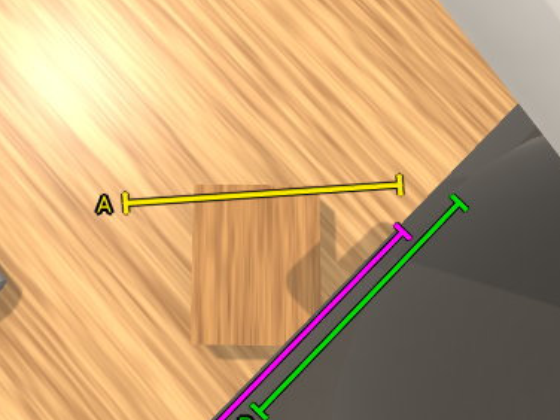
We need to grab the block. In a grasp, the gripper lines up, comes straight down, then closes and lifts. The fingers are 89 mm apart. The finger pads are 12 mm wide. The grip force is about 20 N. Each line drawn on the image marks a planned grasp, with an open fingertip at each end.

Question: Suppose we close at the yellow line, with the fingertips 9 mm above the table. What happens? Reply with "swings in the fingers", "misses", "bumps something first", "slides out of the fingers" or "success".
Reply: success
